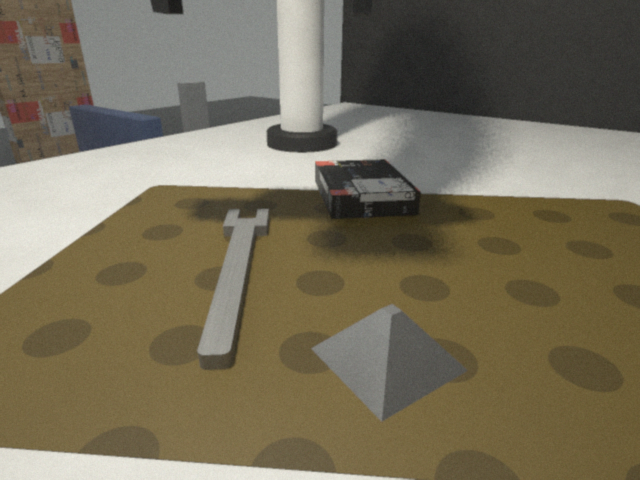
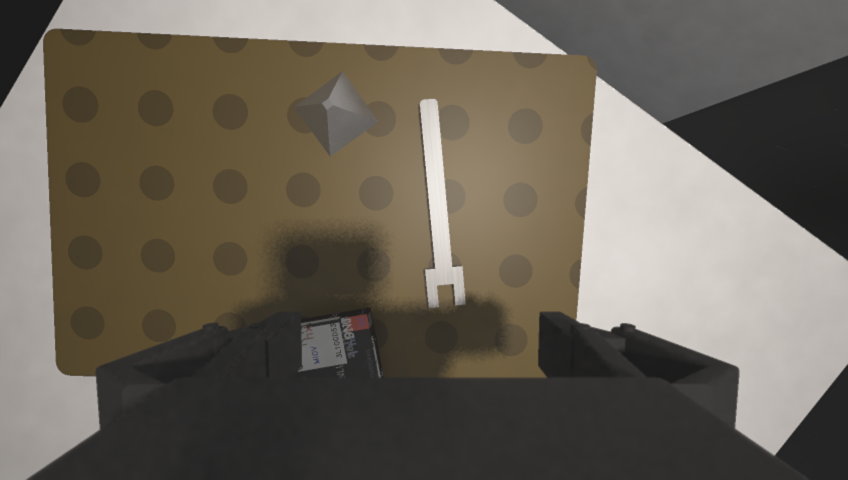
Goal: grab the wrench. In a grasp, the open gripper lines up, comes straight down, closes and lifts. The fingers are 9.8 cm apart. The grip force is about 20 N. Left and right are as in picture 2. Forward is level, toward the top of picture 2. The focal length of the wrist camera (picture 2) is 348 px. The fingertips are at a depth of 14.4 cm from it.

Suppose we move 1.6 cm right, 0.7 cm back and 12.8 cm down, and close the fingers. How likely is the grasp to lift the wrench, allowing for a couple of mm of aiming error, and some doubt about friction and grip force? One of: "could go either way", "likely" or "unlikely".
likely

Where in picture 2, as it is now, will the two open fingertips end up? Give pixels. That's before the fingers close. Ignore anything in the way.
(378, 288) and (503, 288)
